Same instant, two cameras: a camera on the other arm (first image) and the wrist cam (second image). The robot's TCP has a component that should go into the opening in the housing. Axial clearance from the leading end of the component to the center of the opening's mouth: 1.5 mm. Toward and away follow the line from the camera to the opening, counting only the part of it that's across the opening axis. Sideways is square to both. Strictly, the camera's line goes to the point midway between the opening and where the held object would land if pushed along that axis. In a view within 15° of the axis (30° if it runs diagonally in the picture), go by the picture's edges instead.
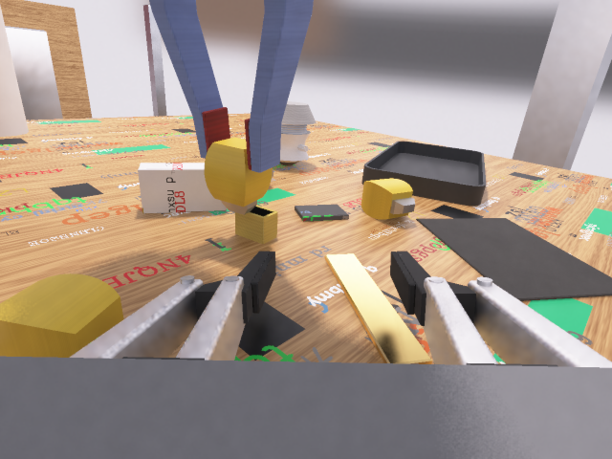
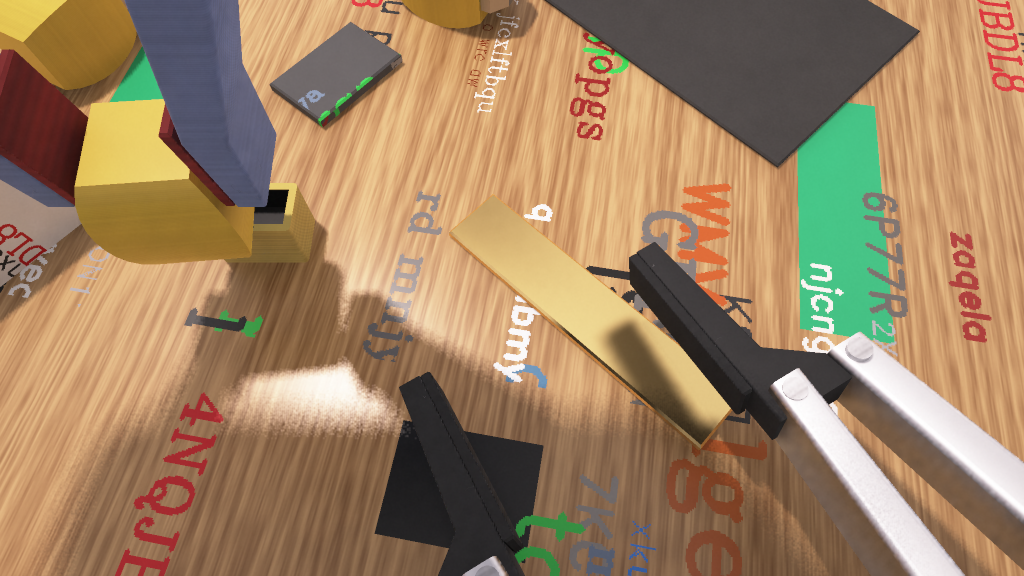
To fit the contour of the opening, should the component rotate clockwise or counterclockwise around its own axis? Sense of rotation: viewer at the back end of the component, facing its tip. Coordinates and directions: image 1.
clockwise
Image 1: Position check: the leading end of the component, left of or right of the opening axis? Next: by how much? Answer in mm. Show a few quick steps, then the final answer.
Tip at [239, 210], opening at [256, 210]
Gap along the axis ≈ 1.5 mm
Pushed straight in, it lands at [239, 213]
Its miss has a component of 17.3 px left
Scale that way ≈ 1.68 px/mm
Offset = 17.3 / 1.68 = 10.3 mm
=> left, 10.3 mm
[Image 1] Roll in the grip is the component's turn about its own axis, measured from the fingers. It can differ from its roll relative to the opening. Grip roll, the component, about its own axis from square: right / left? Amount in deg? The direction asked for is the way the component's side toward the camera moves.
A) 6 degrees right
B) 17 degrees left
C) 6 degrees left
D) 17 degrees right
A
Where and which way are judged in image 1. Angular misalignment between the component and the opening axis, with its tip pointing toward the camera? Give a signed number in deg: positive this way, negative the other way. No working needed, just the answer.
-2
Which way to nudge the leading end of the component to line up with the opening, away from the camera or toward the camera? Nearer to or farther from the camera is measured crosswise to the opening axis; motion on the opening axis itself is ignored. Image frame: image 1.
away
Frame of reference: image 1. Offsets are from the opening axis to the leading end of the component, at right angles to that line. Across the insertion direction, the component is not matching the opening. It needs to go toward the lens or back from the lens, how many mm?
Back from the lens, 5.7 mm.
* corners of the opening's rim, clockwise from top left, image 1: [238, 208], [250, 204], [274, 212], [263, 216]
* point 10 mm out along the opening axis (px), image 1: [256, 194]
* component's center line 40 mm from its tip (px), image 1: [239, 143]
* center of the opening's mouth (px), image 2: [248, 206]
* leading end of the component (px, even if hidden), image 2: [221, 241]
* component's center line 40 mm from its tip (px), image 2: [139, 140]
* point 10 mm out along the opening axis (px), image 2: [232, 183]
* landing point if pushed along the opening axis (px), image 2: [224, 244]
